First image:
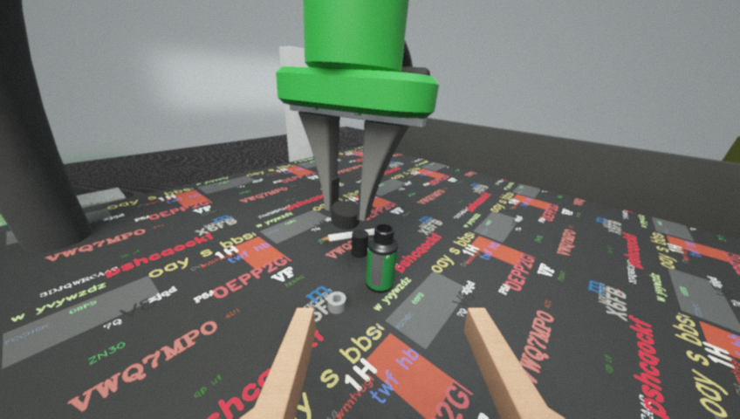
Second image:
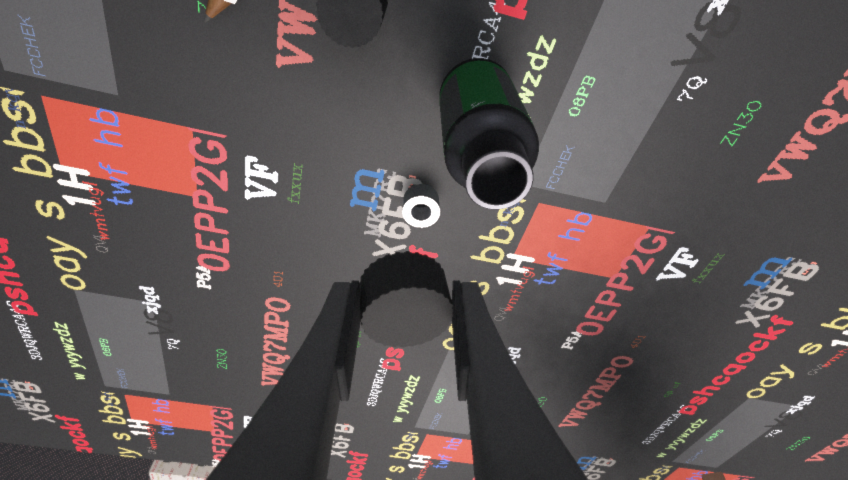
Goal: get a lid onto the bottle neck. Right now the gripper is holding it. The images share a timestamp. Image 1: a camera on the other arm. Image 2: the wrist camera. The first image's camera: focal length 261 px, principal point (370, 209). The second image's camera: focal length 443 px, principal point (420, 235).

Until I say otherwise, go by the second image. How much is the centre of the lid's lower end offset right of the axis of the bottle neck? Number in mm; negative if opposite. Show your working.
Leading end at (402, 283), bottle neck at (499, 181)
Gap along the axis ≈ 13.2 mm
Pushed straight on, it lands at (404, 254)
Its miss has a component of 100.5 px left
Scale that way ≈ 3.35 px/mm
Offset = 100.5 / 3.35 = 30.0 mm
=> -30.0
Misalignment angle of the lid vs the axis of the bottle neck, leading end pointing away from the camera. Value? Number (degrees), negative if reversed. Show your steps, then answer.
Leading end at (402, 283)
10 mm back along its center line: (406, 309)
If it were straight, that would be at (401, 308)
The difference has a component of 2.1 px farther from the camera
At about 2.54 px/mm, that's 2.1 / 2.54 = 0.8 mm
Its back end leans asin(0.8 / 10) = 5° that way, so its leading end points closer to the camera
=> -5
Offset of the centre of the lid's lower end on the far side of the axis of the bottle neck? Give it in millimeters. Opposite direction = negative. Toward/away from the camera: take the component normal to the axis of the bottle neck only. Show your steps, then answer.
The second image: leading end at (402, 283), bottle neck at (499, 181)
The first image: leading end at (345, 220), bottle neck at (384, 228)
Let g be the gap along the axis, d the offset away from the second image's camera, and s the offset to the right in the second image
s ≈ -30.0 mm
In the second image it looks 20.7 mm out along the axis: 0.53 g + 0.83 d + 0.19 s = 20.7
In the first image it looks 3.6 mm out along the axis: 0.86 g - 0.49 d - 0.13 s = 3.6
Solving: g = 13.0 mm, d = 23.5 mm
=> 23.5
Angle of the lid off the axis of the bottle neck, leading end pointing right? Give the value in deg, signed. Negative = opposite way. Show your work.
Leading end at (402, 283)
10 mm back along its center line: (406, 309)
If it were straight, that would be at (401, 308)
The difference has a component of 4.8 px right
At about 3.59 px/mm, that's 4.8 / 3.59 = 1.3 mm
Its back end leans asin(1.3 / 10) = 7° that way, so its leading end points left
=> -7
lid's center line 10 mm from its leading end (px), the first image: (346, 211)
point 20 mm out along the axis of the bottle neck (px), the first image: (386, 209)
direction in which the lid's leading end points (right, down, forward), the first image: [-0.15, 0.82, 0.55]
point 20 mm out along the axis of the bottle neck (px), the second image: (510, 223)
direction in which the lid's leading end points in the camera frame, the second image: [-0.14, -0.65, 0.75]
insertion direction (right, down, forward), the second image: [0.00, -0.61, 0.80]
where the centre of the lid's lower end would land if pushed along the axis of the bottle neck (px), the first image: (345, 233)
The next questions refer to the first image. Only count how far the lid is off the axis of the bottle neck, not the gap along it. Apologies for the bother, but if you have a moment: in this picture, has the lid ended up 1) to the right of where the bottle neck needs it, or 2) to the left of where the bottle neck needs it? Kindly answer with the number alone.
2
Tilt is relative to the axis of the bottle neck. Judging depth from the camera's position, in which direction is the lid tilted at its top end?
Toward the camera's position
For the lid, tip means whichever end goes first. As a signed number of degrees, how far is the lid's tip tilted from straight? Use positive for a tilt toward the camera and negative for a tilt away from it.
-7°
